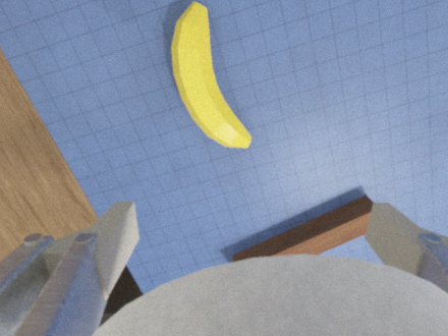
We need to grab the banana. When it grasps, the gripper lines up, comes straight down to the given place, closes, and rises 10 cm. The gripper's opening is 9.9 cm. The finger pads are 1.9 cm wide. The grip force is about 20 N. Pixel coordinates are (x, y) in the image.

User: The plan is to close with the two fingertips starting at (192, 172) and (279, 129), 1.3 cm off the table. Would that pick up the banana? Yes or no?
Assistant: No
